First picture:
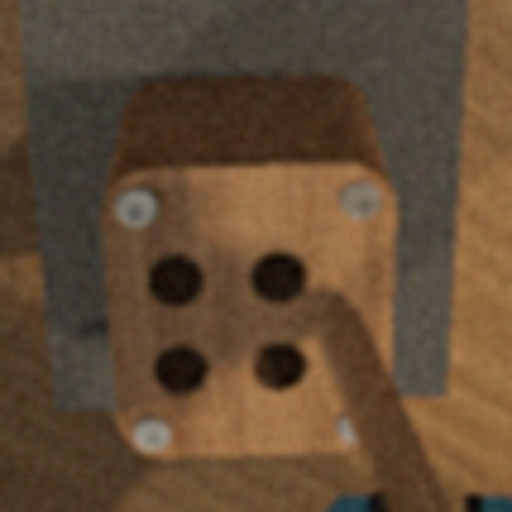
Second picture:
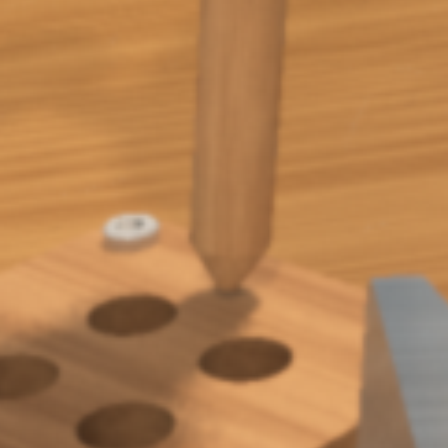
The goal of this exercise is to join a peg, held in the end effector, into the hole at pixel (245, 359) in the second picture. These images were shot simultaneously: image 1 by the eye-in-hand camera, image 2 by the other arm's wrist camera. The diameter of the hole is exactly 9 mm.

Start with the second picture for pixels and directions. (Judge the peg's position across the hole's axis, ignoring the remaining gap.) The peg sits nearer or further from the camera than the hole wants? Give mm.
Further, 13.2 mm.
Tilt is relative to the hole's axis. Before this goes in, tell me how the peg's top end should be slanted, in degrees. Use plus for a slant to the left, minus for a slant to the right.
+8°
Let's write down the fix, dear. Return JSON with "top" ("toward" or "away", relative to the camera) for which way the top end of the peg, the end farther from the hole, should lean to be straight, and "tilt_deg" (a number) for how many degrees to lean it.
{"top": "toward", "tilt_deg": 3}
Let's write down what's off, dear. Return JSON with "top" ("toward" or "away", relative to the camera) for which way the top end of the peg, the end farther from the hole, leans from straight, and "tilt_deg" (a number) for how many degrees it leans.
{"top": "away", "tilt_deg": 3}
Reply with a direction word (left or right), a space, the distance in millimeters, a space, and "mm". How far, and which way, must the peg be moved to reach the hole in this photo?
right 1.2 mm
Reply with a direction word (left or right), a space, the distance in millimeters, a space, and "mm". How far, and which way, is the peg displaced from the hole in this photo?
left 1.2 mm
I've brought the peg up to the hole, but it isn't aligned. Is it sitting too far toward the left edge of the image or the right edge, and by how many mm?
The left edge, 1.2 mm
